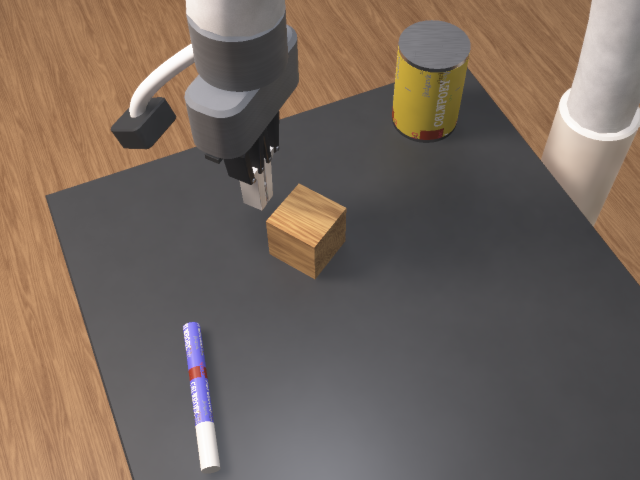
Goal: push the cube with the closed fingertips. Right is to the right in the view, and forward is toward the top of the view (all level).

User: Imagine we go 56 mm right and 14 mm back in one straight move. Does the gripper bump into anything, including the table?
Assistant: Yes.
